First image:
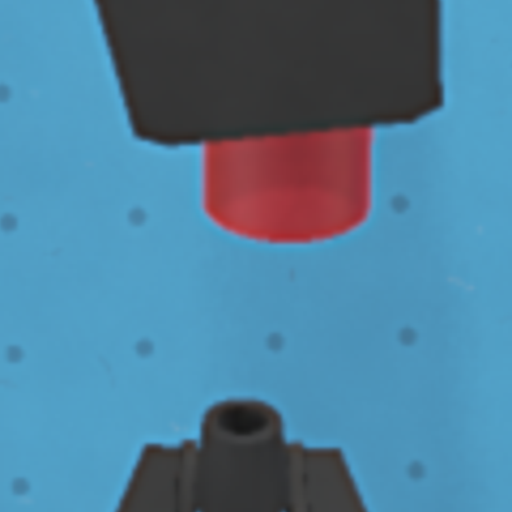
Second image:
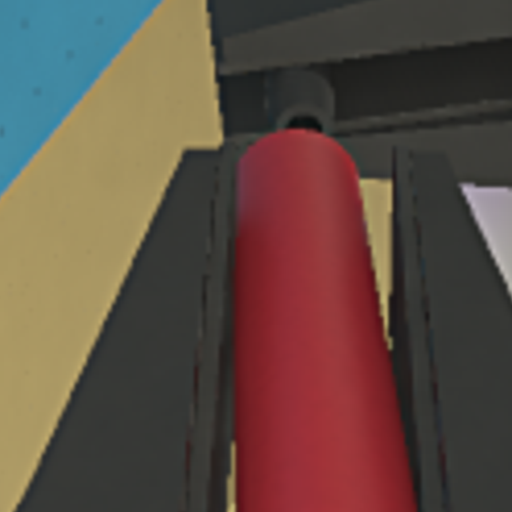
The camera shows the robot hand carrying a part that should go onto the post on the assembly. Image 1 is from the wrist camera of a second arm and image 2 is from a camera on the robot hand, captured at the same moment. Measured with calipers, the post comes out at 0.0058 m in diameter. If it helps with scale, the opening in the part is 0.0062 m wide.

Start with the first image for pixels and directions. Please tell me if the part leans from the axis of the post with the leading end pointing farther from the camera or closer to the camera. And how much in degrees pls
Closer, 1 degree

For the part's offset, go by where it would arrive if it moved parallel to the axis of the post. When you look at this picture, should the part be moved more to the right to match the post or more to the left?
left

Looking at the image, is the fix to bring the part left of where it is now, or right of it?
The fix is to bring it left.

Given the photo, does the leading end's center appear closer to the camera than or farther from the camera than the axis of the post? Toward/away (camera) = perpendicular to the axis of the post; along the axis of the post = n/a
Farther

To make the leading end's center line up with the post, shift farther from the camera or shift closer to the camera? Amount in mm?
Closer, 1.3 mm

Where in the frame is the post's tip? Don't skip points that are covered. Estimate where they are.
(242, 420)

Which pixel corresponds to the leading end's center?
(286, 209)

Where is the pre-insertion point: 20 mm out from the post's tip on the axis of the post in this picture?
(243, 87)

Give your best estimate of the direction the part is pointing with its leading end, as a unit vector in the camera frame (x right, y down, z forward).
[0.01, 0.96, 0.29]

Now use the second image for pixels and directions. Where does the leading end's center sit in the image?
(295, 186)

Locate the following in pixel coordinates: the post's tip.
(303, 130)

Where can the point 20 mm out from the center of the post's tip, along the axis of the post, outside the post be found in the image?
(324, 274)

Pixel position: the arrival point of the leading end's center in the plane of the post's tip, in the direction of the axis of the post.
(285, 105)

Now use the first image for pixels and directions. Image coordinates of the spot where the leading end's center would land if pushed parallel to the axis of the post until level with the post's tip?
(283, 408)

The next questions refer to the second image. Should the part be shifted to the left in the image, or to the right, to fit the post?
It should be shifted to the right.

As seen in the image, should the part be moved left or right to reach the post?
Right
